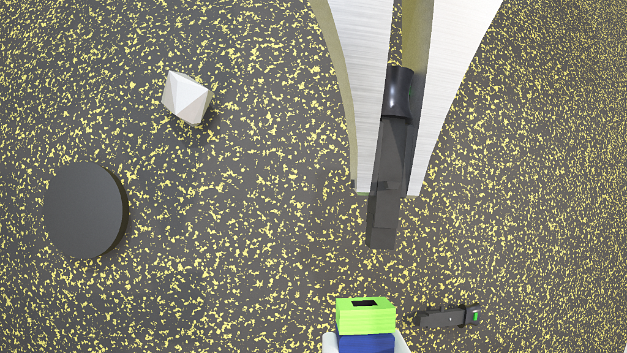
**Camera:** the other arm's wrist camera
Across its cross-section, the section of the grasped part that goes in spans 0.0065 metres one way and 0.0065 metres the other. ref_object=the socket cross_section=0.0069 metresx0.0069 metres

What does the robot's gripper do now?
Tilt the grasped part's tail end 6° left and 8° to the far side, pivoting on its tip. Twist it 3° clockwise, as seen from its tail end. Move the grasped part 0.0040 m left and 0.0050 m to the far side. Then slide it straight in.
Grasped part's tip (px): [378, 247]
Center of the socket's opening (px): [364, 303]
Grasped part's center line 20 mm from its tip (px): [385, 172]
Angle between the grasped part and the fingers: 9°
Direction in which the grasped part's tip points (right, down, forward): [-0.08, 1.00, 0.01]
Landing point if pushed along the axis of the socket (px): [378, 307]
